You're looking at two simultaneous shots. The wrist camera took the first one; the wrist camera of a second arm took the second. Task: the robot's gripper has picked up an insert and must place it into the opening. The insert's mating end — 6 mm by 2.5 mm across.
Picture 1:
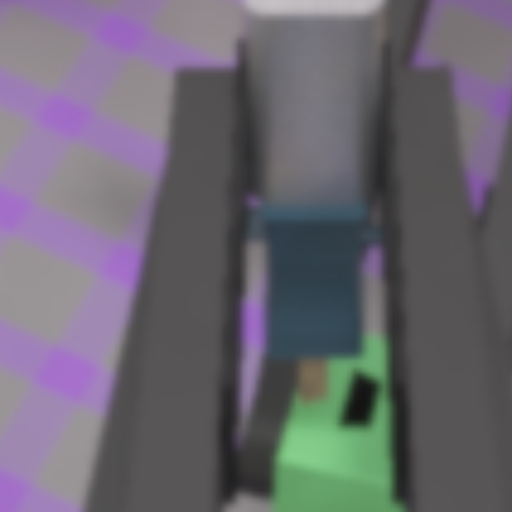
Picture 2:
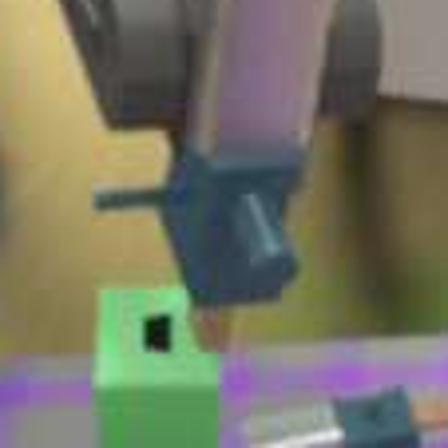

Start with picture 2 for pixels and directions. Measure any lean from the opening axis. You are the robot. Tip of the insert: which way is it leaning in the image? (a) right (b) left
b
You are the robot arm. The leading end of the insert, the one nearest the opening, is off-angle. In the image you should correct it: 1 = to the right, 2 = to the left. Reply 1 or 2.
1
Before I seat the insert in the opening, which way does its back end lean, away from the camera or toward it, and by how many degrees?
Toward the camera, by 5 degrees.
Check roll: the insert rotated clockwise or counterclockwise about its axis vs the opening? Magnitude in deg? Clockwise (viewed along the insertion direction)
13° counterclockwise
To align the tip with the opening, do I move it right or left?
left
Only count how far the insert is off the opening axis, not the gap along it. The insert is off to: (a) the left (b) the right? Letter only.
b
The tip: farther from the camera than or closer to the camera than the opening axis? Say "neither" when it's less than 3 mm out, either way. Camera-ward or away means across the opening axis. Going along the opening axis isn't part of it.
neither
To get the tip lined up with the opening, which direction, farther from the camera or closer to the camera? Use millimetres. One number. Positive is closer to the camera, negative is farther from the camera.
-0.6
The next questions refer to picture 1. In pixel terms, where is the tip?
[314, 379]
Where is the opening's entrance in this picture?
[361, 401]
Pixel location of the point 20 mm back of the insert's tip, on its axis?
[314, 201]
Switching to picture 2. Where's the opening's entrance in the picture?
[157, 333]
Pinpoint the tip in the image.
[205, 333]
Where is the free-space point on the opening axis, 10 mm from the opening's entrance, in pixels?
[158, 242]
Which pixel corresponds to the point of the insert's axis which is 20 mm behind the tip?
[231, 157]
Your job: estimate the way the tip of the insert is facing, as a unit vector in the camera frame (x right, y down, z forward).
[-0.11, 0.74, 0.66]
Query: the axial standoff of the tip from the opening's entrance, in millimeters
0.5
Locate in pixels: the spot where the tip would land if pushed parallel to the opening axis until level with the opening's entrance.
[205, 338]
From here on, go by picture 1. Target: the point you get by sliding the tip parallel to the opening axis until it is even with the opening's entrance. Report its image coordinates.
[314, 383]
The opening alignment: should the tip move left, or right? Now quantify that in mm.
4.1 mm right
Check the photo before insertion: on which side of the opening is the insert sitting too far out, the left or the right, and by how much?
The left, 4.1 mm
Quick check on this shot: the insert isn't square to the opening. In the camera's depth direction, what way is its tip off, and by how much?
Toward the camera, 6°
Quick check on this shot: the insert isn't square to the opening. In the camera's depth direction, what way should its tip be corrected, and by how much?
Away from the camera, 6°
